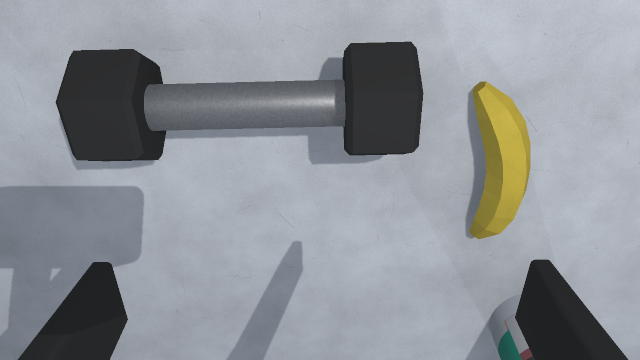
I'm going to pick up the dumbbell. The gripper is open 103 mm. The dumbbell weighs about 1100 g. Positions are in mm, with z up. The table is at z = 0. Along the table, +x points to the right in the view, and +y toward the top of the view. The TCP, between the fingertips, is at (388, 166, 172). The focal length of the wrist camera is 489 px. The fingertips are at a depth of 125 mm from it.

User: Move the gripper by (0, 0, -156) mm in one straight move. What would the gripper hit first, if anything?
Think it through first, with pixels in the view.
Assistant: Path of the gripper's tip: (321, 292) to (320, 81)
Height above the table: 172 mm to 16 mm
After 133 mm, a finger hits the dumbbell at (217, 115).
Answer: The dumbbell
